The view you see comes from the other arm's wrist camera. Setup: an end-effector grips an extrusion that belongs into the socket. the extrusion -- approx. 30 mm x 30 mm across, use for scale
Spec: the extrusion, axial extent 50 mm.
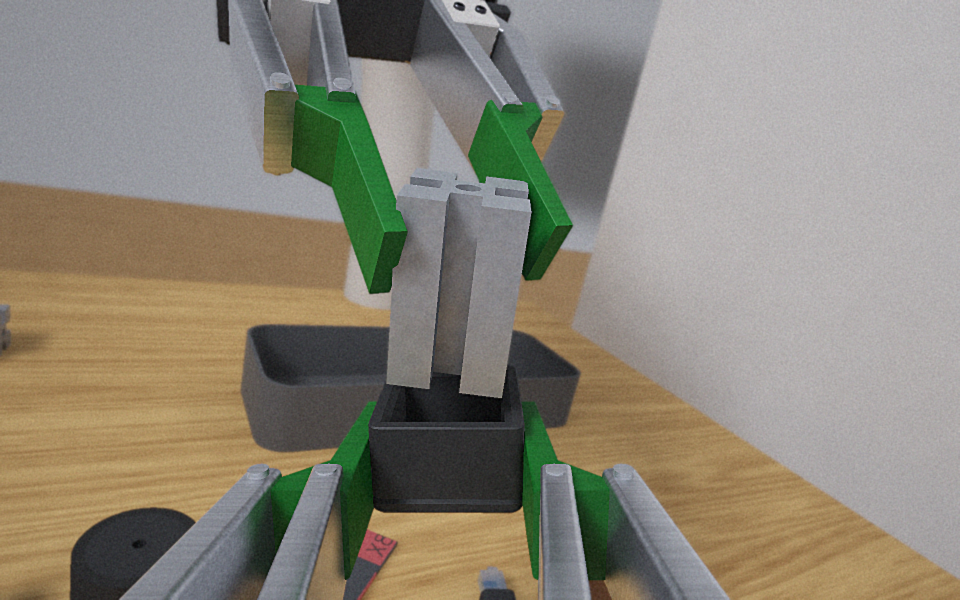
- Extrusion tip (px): (449, 361)
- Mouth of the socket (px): (450, 392)
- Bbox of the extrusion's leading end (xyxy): [386, 329, 502, 398]
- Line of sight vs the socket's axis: 64.1°
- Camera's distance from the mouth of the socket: 16.4 cm
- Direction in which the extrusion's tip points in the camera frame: [-0.12, 0.90, 0.42]
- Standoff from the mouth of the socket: 9.9 mm
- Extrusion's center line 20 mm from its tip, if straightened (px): (448, 292)
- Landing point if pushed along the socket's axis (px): (450, 393)
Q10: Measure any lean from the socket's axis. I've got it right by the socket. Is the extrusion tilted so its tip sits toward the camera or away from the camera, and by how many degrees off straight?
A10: Tip away from the camera, 8.8°
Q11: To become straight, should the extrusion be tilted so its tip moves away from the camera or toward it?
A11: It should be tilted so its tip moves toward the camera.
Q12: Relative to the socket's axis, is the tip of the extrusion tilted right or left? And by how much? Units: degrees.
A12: 6.2° left
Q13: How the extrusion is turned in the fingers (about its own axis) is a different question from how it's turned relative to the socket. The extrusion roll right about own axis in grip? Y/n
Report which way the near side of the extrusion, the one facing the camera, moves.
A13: No
